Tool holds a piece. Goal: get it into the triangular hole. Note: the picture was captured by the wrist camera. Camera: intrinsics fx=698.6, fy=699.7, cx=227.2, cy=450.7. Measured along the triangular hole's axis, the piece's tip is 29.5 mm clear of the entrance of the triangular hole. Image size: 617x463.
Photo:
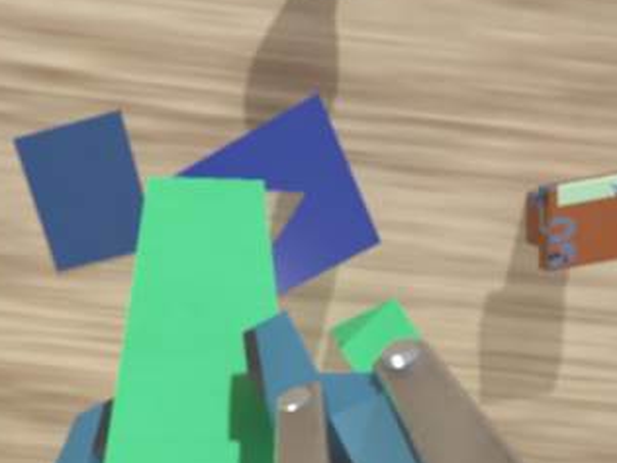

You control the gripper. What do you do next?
Tilt the piece's rear end 22° toward the top of the picture, pivoting on its tip. Shift the piece 15 mm to the right and 6 mm toward the bottom of the picture. Then slide it straight in.
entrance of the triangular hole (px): (254, 221)
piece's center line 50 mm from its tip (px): (203, 306)
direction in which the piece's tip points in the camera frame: [-0.01, -0.71, 0.70]
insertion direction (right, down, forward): [0.01, -0.41, 0.91]
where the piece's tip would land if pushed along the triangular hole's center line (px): (209, 202)
